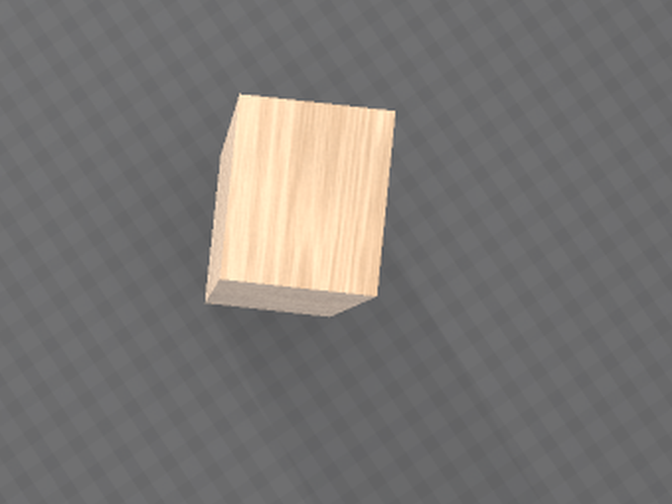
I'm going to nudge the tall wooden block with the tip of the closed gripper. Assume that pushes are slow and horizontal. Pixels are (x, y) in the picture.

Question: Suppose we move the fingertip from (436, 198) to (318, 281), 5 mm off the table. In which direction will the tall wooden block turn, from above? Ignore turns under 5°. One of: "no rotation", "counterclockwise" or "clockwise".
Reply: clockwise
